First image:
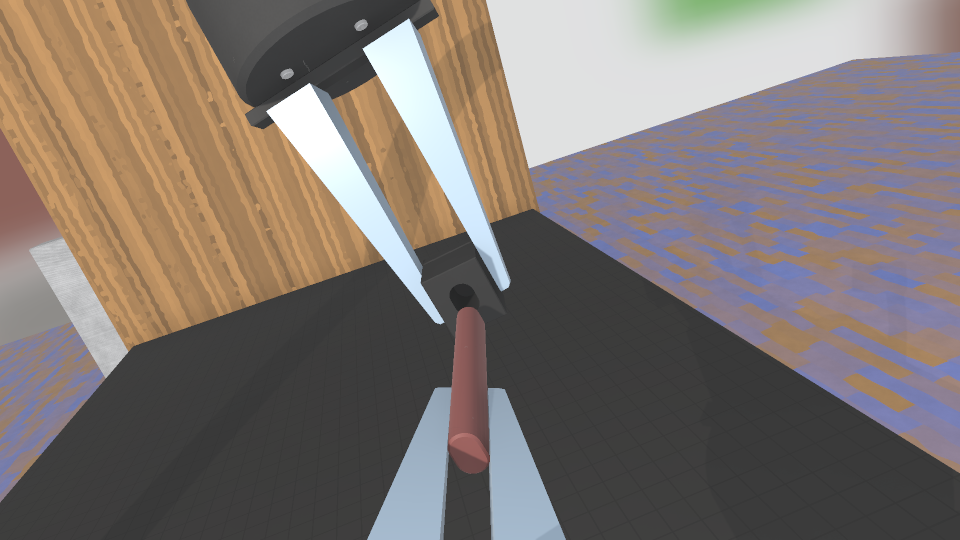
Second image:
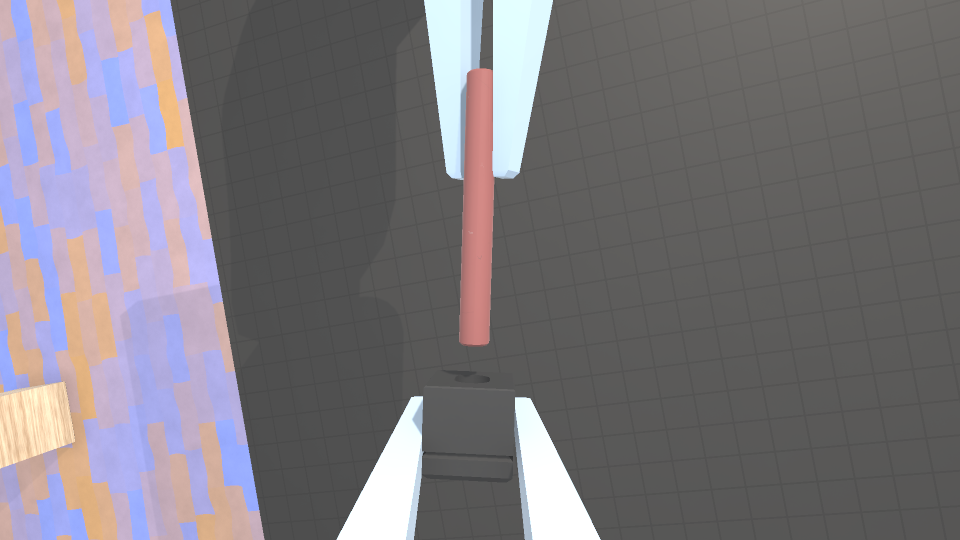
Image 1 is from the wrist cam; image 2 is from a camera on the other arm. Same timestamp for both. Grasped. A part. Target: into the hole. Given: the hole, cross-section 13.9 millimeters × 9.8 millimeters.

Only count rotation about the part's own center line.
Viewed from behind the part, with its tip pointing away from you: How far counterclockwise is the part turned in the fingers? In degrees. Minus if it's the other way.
29
